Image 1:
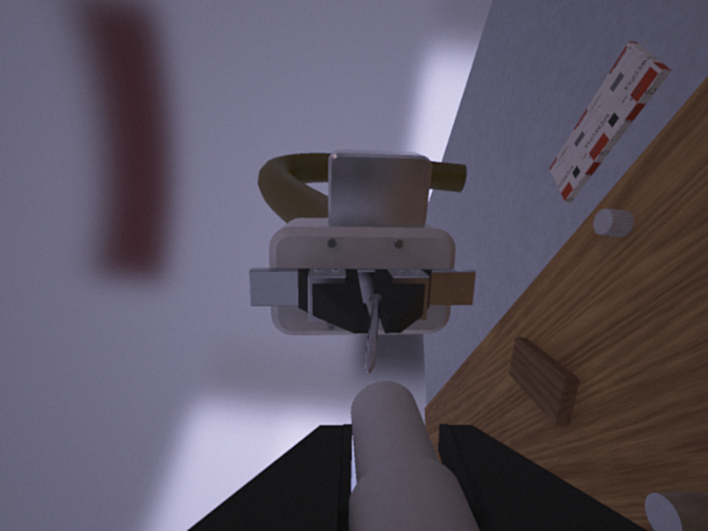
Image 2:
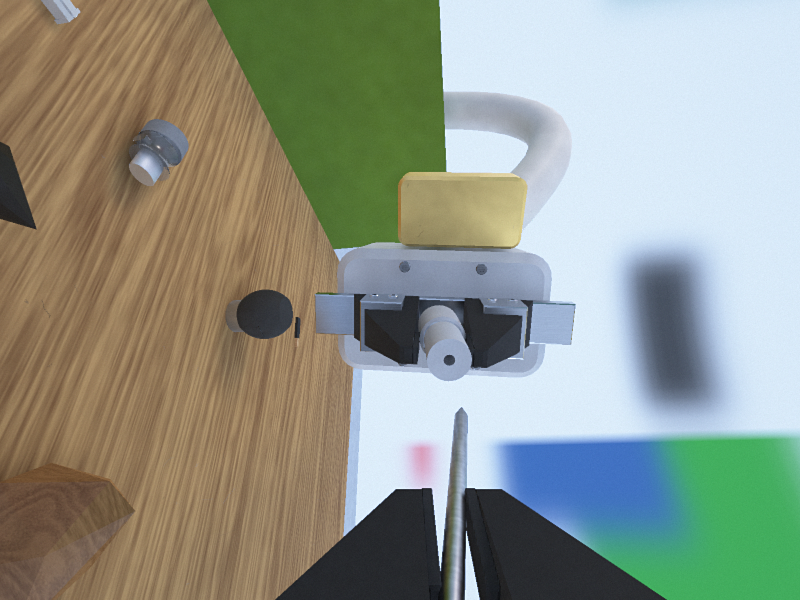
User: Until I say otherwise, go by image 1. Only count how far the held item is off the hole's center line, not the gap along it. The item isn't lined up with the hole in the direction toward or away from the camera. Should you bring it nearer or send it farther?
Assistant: Nearer
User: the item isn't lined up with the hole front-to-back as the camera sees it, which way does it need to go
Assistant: forward, toward the camera
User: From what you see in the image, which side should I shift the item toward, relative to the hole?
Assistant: The right
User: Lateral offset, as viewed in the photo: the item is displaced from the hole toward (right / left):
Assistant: Left
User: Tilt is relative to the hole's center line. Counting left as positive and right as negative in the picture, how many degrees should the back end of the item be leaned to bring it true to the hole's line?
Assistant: 10°
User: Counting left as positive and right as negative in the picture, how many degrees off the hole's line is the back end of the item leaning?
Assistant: -10°
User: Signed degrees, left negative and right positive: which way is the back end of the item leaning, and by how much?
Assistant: +10°
